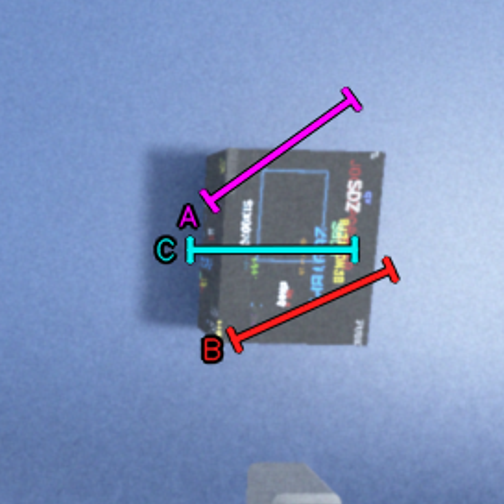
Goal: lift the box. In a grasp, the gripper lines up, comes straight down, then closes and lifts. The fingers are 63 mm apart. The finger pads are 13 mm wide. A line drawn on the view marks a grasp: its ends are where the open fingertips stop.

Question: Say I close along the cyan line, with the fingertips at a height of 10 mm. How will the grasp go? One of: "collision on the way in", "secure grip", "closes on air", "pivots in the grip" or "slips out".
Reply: secure grip
